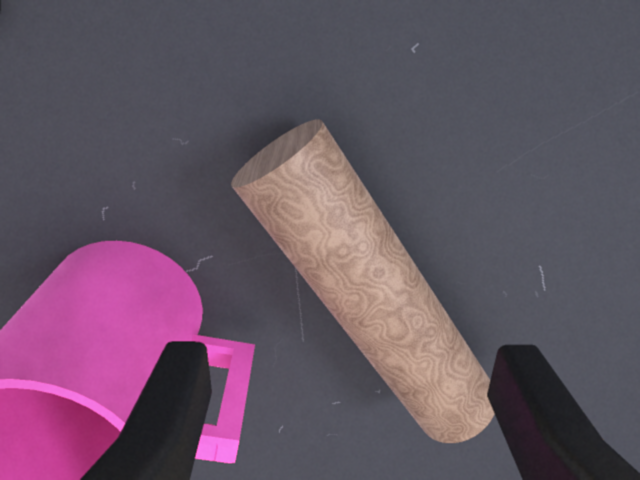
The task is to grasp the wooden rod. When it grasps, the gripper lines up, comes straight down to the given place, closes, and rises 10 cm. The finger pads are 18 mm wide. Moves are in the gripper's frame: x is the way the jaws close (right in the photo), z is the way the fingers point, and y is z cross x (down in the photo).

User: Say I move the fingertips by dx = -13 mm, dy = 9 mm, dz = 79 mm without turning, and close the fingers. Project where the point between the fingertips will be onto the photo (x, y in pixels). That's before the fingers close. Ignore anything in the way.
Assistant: (303, 246)

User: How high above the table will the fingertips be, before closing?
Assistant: 30 mm

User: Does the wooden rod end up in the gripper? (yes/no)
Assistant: no

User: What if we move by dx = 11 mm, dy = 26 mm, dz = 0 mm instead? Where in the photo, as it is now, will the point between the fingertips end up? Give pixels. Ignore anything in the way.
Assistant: (388, 446)

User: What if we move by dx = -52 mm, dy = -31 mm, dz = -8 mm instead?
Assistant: (87, 276)

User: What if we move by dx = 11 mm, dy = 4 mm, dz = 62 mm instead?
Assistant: (369, 256)

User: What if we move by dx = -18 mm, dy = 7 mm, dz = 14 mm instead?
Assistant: (280, 354)

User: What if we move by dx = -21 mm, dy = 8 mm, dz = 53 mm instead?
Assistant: (278, 279)

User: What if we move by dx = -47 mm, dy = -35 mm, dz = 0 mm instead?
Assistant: (129, 240)
